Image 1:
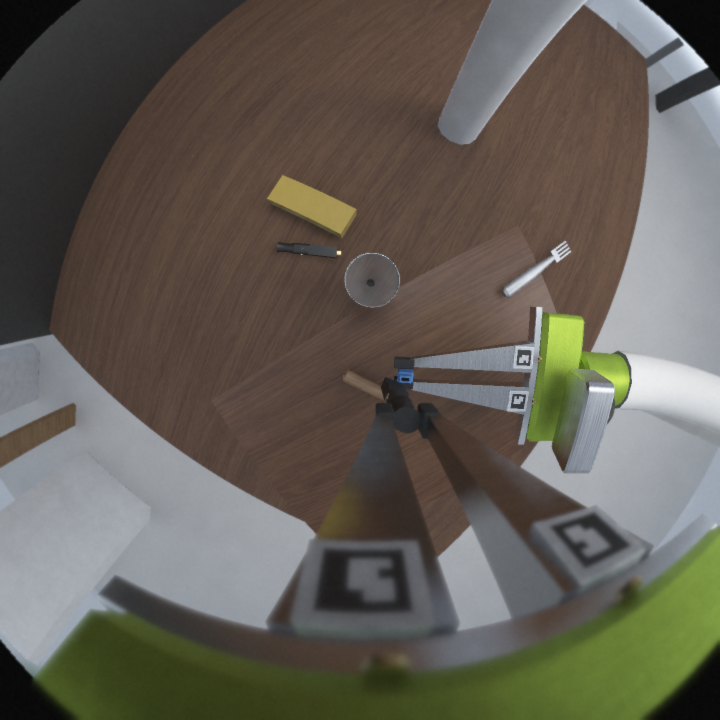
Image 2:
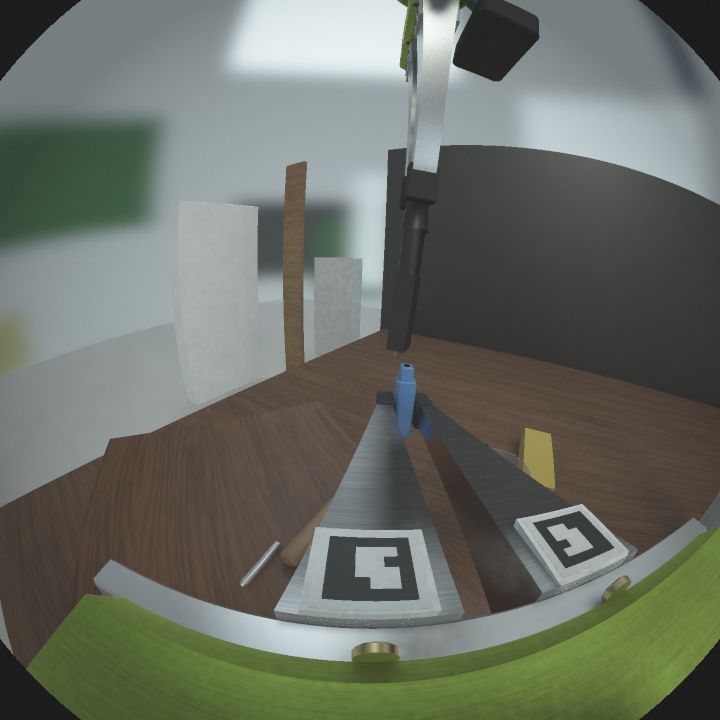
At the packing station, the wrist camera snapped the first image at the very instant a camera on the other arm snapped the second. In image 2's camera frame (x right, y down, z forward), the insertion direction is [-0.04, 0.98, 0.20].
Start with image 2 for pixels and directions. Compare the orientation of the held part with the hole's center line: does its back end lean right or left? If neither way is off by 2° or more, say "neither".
right
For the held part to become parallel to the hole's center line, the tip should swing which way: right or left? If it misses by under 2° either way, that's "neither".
right
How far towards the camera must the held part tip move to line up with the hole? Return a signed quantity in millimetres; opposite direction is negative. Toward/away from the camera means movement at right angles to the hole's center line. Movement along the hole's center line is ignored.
+9.7
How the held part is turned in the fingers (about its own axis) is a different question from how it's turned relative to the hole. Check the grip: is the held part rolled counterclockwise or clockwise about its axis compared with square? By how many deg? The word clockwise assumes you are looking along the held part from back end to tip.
Hard to tell from this view: somewhere between 31° clockwise and 0°. I'd look again from closer, or from another side.
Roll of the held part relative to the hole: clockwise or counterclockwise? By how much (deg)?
Hard to tell from this view: probably between 24° clockwise and 8° counterclockwise. A closer look or another angle would help.
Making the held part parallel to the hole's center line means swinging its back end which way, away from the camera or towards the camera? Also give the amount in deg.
7° away
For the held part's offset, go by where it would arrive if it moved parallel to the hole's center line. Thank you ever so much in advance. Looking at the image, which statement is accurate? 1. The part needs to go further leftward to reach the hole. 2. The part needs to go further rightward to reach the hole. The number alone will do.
2
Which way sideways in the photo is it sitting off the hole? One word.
left
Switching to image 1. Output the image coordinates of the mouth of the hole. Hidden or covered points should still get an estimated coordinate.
[405, 379]
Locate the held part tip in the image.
[390, 383]
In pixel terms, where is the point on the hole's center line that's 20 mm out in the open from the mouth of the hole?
[405, 387]
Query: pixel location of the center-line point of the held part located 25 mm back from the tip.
[394, 392]
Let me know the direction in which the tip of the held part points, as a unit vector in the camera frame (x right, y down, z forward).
[0.01, -0.12, 0.99]
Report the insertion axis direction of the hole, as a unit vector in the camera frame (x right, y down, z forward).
[0.15, -0.19, 0.97]
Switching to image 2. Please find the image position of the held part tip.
[396, 358]
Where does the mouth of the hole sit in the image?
[407, 365]
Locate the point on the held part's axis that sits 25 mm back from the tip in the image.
[404, 304]
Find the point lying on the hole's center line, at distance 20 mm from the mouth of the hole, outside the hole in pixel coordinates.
[410, 318]
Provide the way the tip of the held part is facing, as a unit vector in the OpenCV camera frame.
[-0.11, 0.94, 0.33]
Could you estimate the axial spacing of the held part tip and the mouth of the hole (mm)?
1.0
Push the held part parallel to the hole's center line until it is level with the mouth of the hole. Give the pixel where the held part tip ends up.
[396, 360]
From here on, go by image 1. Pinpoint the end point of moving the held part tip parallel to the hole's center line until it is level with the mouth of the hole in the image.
[390, 383]
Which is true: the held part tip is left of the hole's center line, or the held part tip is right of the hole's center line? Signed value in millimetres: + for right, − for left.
-10.2
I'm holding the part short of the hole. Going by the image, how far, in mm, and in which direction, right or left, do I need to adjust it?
10.2 mm, right
